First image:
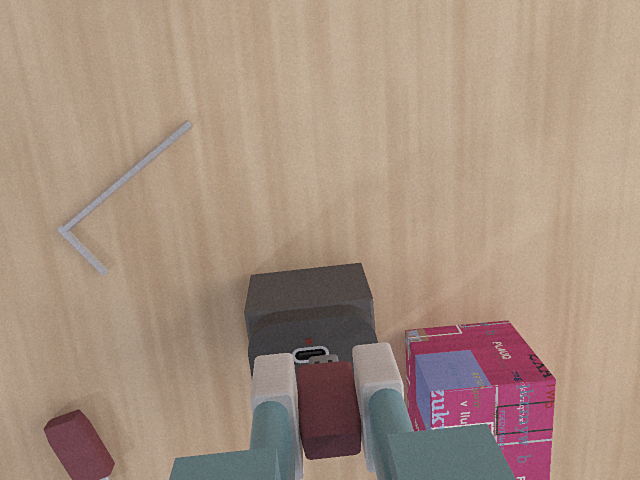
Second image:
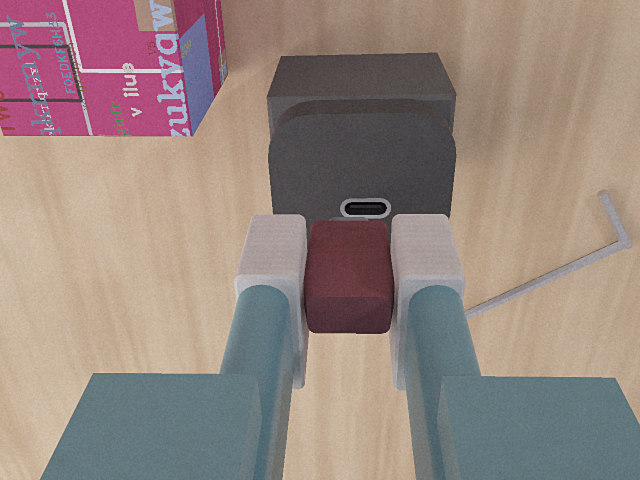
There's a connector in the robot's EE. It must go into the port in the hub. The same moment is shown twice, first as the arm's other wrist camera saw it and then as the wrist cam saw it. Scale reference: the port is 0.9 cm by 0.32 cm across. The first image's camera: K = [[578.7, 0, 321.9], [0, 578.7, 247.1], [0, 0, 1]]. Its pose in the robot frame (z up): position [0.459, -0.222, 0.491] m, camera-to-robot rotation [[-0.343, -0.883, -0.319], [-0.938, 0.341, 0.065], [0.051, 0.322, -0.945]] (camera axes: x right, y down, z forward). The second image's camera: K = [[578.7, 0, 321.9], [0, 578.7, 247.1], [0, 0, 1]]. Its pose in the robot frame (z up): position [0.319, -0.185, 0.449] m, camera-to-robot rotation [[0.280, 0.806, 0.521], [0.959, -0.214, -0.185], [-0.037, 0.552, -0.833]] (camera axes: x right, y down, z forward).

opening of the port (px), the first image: (310, 354)
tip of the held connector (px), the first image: (323, 358)
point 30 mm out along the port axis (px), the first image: (314, 416)
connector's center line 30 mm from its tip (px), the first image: (331, 433)
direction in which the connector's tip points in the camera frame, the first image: [-0.06, -0.42, 0.91]
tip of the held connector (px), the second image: (348, 222)
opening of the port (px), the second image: (365, 208)
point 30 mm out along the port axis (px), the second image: (370, 296)
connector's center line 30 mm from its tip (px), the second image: (348, 301)
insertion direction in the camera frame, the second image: [0.04, -0.55, 0.83]
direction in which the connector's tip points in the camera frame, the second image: [0.04, -0.46, 0.89]
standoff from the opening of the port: 4.4 mm
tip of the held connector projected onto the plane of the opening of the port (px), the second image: (348, 211)
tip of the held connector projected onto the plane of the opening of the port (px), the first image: (322, 350)
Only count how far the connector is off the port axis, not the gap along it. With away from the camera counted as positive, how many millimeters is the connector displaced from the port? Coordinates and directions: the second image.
0.7 mm
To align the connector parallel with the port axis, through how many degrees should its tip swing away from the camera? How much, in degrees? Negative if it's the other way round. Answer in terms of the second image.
-6
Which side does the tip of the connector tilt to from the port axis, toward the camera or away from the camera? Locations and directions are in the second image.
away
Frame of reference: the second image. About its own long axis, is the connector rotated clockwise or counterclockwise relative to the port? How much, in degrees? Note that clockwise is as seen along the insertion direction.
0 deg
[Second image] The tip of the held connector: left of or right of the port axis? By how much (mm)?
left, 3.6 mm
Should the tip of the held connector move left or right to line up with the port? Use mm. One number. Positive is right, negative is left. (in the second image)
3.6
